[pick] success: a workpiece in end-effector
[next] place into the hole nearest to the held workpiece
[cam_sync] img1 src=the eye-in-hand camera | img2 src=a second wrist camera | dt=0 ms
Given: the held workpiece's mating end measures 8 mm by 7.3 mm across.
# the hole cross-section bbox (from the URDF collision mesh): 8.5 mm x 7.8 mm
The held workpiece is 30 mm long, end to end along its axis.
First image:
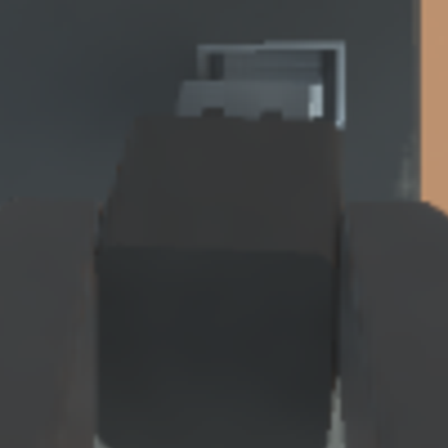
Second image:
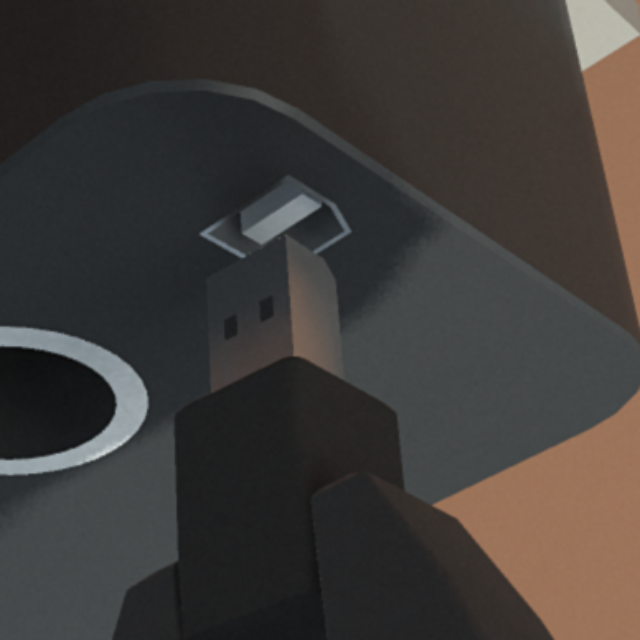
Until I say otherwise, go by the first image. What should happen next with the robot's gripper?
Tilt the workpiece's rear end 2° to the right, pivoting on its tip. Turn it 2° anticlockwise, as seen from its rear end. Move the workpiece 1.6 mm to the right and 0.8 mm nearer to the camera. Then guide it straight in.
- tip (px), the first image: (246, 135)
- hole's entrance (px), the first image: (272, 106)
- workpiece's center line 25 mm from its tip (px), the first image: (219, 313)
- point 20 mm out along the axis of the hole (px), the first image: (271, 234)
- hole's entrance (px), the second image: (282, 228)
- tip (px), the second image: (277, 273)
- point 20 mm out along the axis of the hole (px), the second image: (305, 454)
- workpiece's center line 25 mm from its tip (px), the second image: (296, 573)
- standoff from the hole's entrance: 3.0 mm
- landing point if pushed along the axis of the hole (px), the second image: (274, 241)
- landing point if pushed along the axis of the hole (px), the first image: (247, 118)

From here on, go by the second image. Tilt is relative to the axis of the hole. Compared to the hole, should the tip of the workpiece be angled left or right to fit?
Left.

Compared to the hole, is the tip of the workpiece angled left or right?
Right.

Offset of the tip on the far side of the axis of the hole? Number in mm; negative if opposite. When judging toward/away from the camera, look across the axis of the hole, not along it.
1.6

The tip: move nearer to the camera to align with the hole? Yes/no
yes
